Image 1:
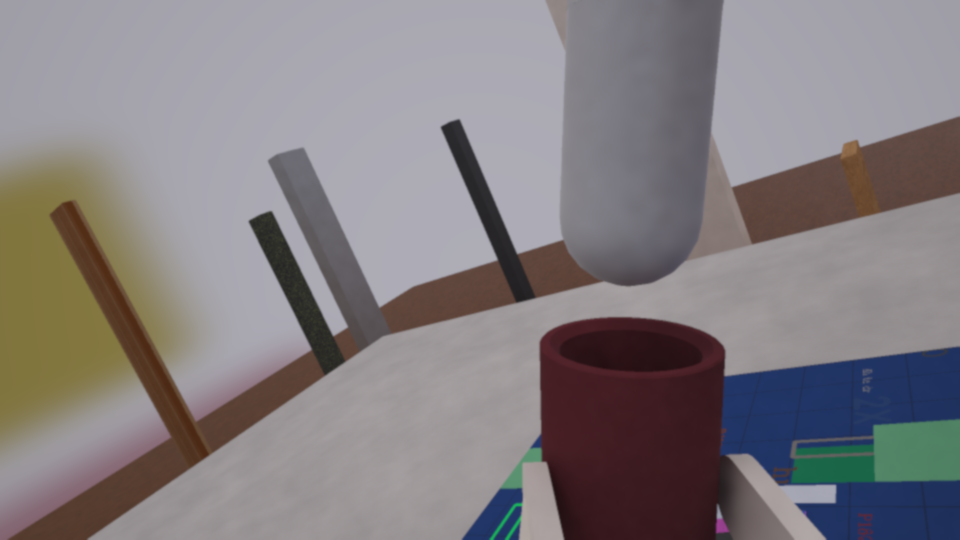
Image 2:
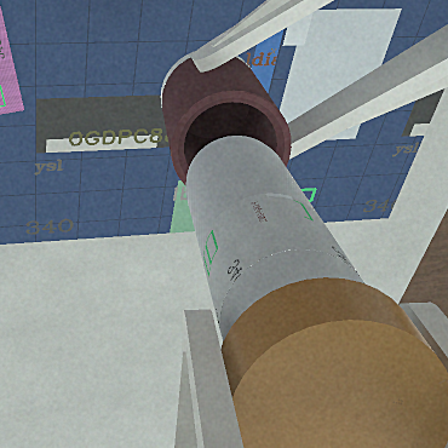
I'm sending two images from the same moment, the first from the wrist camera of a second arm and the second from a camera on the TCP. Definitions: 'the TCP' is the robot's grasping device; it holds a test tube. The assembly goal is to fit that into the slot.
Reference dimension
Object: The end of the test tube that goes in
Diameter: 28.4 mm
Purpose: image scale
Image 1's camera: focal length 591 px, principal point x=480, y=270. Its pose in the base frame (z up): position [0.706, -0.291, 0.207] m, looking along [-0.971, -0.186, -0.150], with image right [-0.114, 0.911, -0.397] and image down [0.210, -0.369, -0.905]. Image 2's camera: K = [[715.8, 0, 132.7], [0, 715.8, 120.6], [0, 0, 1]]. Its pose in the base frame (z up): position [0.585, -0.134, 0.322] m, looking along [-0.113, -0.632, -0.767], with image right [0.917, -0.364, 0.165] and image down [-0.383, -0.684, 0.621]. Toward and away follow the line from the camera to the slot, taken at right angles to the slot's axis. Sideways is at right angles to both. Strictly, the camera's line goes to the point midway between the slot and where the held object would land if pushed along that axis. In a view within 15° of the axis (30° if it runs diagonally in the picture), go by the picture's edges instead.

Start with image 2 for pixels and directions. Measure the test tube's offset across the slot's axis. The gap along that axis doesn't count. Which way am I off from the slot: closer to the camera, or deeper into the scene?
Deeper into the scene.
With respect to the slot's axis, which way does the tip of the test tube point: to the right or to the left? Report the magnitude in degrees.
left, 1.3 degrees
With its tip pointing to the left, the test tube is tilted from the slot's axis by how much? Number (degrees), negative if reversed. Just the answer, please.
+1.3
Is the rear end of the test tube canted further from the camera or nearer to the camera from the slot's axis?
nearer
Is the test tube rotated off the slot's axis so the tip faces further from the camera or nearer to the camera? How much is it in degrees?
further, 2.6 degrees
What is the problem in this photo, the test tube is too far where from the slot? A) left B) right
A
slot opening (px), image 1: x=629, y=342
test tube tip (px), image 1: x=624, y=282
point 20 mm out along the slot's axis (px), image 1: x=630, y=248
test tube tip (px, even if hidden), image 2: x=229, y=169
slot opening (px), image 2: x=231, y=148
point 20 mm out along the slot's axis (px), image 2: x=242, y=174
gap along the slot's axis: 12.1 mm
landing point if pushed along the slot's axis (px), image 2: x=223, y=154
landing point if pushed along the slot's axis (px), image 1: x=624, y=337
